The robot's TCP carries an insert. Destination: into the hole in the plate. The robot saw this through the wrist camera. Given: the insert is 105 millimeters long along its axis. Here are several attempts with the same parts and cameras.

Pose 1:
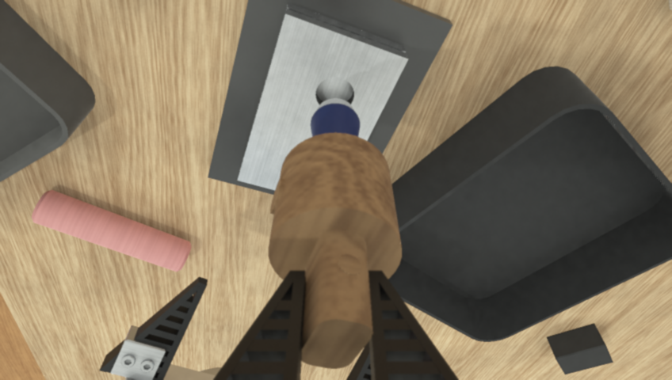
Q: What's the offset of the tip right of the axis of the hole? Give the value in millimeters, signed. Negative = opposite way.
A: 0.0
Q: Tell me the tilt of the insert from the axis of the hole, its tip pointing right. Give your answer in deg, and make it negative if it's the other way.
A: 1
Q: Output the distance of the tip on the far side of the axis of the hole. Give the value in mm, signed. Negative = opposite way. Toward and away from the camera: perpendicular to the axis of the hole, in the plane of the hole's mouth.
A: -5.2
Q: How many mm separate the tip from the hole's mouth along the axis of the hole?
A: 27.0 mm

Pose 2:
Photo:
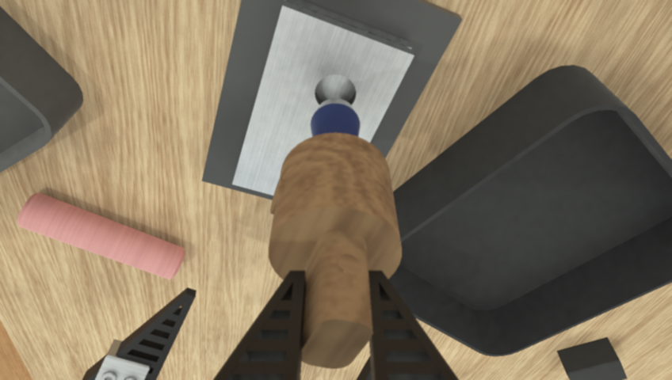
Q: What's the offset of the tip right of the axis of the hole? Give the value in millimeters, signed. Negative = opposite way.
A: 0.0
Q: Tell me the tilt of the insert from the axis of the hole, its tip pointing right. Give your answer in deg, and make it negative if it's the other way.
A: 0
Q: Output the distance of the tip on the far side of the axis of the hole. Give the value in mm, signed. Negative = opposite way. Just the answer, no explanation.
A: 1.7
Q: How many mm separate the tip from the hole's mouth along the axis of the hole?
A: 15.5 mm

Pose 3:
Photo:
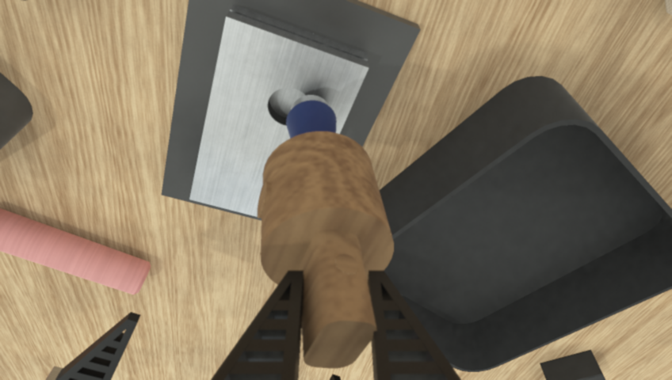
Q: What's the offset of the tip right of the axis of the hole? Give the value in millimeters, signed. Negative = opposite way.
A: 8.9
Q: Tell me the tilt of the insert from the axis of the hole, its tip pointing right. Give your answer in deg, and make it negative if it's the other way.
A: -6
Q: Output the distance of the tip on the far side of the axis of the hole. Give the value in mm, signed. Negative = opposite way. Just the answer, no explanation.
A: -2.1
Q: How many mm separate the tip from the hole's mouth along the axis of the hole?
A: 4.7 mm

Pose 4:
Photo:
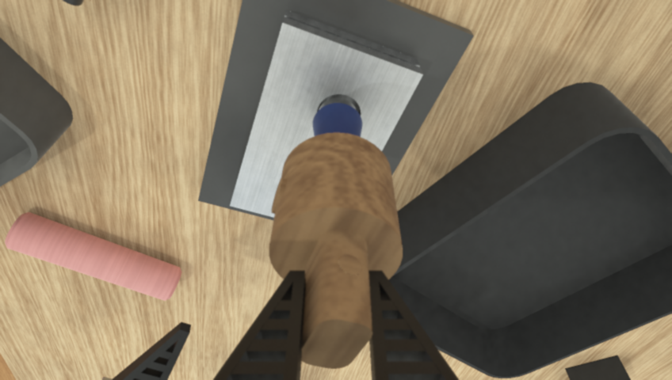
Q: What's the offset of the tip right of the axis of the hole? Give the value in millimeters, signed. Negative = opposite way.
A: -0.5
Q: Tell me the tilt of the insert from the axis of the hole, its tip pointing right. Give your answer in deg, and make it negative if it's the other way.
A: 1
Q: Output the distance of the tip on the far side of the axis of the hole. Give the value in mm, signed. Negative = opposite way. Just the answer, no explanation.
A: 0.2
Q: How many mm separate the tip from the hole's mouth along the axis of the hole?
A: 0.2 mm

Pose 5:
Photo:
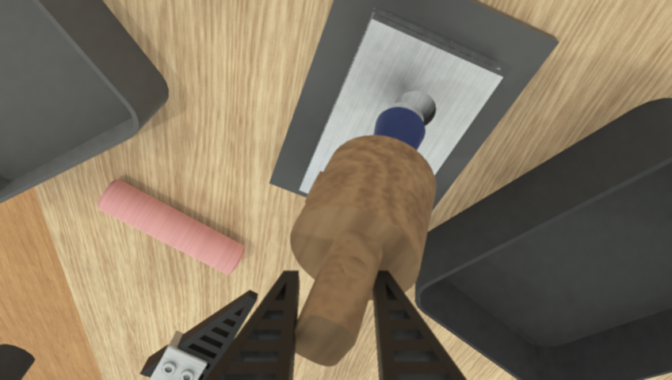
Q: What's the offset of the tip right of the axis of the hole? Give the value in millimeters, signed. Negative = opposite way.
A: -4.3
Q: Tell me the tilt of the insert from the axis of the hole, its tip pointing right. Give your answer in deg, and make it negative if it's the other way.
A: 9
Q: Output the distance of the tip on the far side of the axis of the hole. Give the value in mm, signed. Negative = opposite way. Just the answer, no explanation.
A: -2.2
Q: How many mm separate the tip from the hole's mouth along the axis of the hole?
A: 11.8 mm

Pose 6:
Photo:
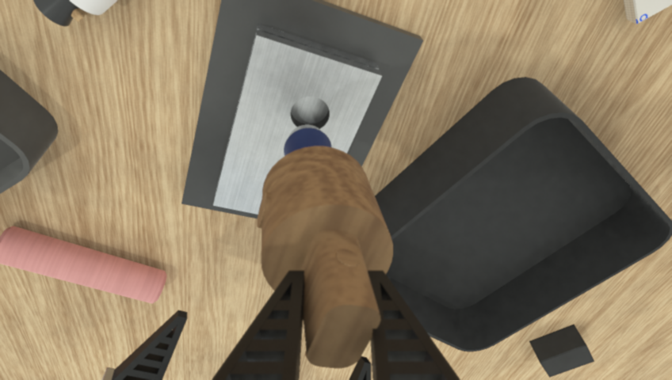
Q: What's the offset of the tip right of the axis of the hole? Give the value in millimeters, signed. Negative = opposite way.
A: -2.8
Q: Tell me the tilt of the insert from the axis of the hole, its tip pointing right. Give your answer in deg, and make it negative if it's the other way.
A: -3
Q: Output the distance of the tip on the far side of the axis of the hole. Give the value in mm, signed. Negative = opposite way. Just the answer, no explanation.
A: 1.8
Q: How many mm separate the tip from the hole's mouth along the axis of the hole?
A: 20.4 mm

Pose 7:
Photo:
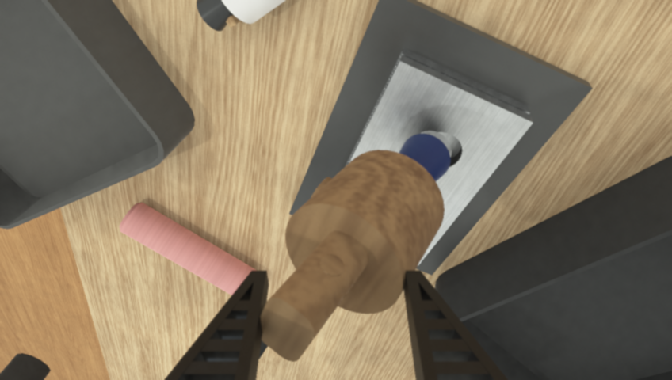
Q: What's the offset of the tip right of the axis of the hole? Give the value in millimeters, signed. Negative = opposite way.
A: -3.2
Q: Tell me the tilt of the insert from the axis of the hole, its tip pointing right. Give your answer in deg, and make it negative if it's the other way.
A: 17
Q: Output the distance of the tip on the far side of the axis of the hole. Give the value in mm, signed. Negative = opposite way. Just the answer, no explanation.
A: -4.6
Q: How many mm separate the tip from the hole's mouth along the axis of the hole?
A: 5.7 mm

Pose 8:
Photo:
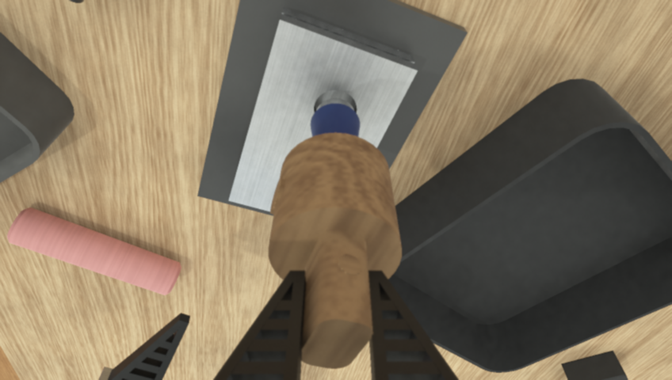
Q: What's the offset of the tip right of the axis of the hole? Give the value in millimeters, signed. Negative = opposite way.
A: 0.0
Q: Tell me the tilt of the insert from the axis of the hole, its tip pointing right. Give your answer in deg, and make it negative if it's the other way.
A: 0
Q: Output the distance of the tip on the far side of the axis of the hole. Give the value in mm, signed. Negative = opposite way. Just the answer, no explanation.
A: 0.0
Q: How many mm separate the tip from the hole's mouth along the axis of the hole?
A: 4.5 mm
